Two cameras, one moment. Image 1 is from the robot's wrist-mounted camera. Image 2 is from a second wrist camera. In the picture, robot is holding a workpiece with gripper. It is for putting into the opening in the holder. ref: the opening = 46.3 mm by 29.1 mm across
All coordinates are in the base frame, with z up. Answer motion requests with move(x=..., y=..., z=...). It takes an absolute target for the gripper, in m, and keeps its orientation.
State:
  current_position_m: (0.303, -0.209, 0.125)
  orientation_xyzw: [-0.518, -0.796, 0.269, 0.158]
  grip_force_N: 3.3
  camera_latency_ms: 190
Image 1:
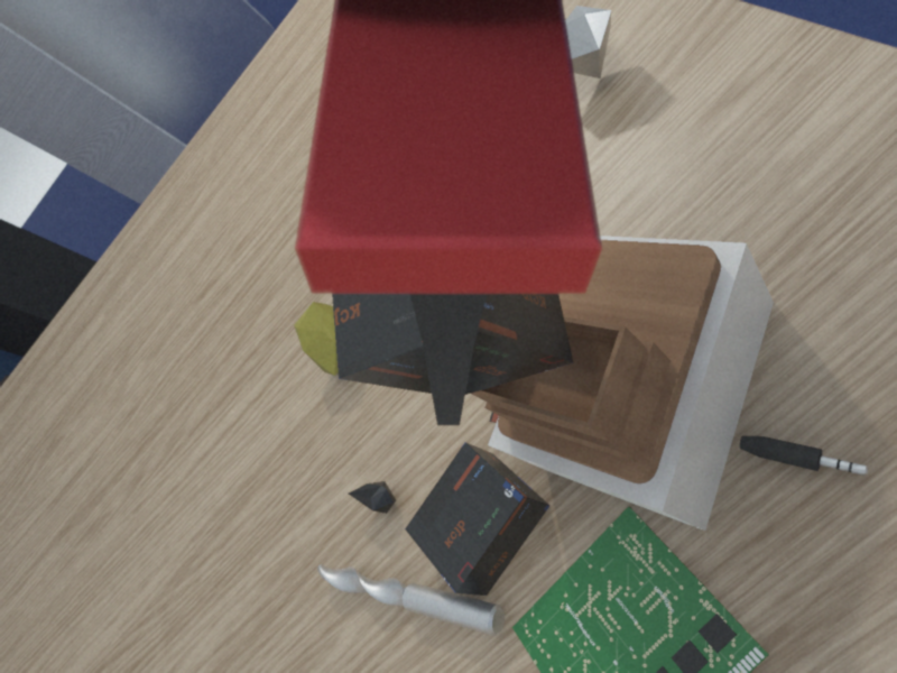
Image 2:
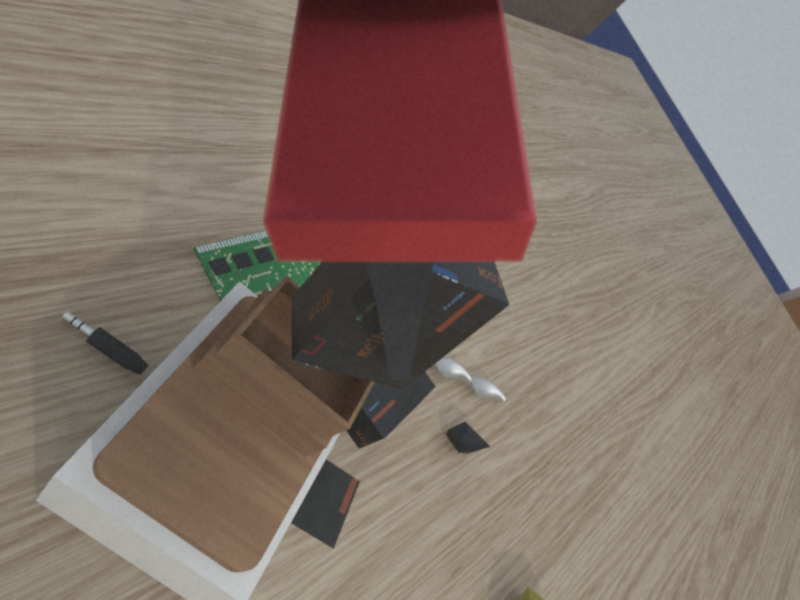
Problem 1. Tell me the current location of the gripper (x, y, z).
(0.303, -0.209, 0.125)
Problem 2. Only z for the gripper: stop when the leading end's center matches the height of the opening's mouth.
move(x=0.303, y=-0.209, z=0.112)
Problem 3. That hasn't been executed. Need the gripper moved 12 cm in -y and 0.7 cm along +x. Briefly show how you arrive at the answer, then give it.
Now at (0.303, -0.209, 0.125)
Move by (0.007, -0.120, 0.000)
x: 0.303 + 0.007 = 0.310
y: -0.209 - 0.120 = -0.329
z: 0.125 + 0.000 = 0.125
Answer: move(x=0.310, y=-0.329, z=0.125)
